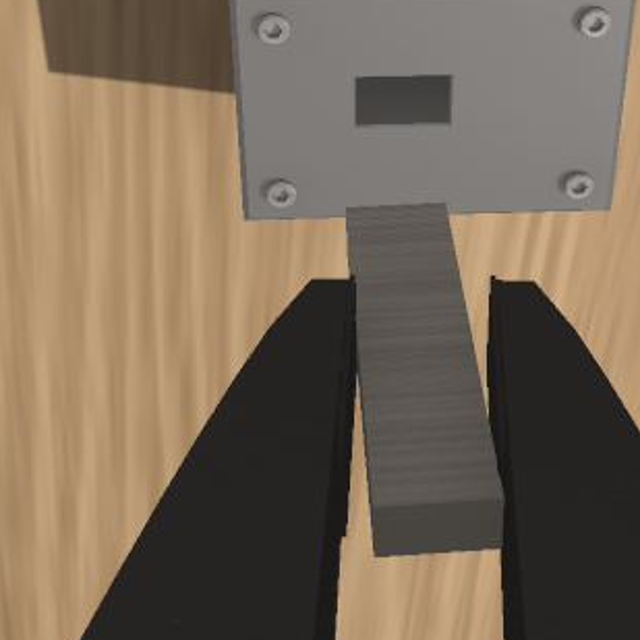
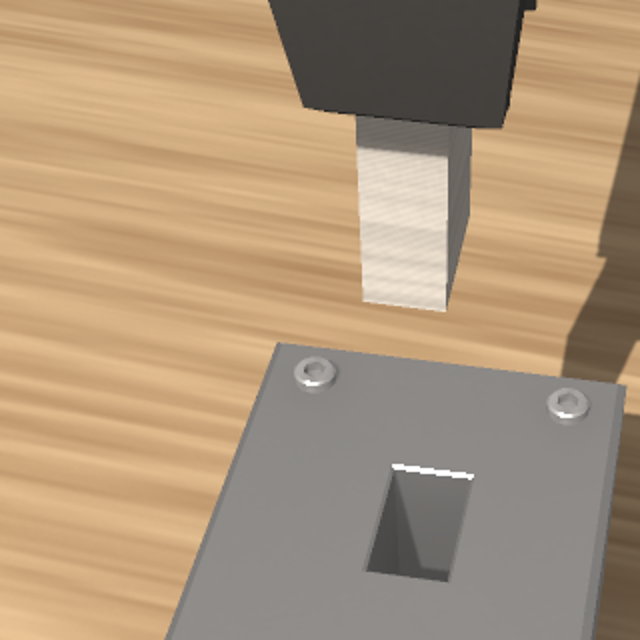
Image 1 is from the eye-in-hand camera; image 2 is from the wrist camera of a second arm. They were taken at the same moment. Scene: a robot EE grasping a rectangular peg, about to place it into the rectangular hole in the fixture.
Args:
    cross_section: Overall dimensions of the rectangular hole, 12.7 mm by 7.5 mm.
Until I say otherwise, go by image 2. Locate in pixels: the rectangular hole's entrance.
[420, 521]
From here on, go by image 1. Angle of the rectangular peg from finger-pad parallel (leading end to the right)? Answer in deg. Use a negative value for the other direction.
-6
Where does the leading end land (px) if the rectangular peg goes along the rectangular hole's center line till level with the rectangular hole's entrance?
[382, 102]
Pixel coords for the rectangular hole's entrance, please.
[402, 101]
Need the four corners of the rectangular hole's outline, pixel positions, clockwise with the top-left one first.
[355, 78], [450, 76], [449, 124], [355, 126]
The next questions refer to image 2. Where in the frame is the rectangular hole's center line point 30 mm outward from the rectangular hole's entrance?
[412, 267]
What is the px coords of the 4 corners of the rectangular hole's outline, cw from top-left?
[394, 466], [471, 476], [447, 579], [366, 568]
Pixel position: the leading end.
[418, 257]
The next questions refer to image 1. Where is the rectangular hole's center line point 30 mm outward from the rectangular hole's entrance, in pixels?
[419, 231]
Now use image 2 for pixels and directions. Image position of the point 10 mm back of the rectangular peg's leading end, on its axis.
[417, 152]
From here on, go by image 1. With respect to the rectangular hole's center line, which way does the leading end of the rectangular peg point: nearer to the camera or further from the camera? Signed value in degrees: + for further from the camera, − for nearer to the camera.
1
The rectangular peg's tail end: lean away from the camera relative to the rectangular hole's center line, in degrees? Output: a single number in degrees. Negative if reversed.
-1
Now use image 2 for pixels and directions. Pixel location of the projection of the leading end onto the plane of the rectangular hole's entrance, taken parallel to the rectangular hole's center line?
[424, 499]
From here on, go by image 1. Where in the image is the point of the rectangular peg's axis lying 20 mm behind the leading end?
[410, 333]
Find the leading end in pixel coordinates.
[395, 227]
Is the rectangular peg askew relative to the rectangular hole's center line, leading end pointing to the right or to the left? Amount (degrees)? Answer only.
1 degree left
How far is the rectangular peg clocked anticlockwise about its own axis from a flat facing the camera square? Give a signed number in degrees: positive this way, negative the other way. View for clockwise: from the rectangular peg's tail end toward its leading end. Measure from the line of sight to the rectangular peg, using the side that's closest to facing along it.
-6
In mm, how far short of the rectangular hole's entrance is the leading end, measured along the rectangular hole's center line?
28.8 mm
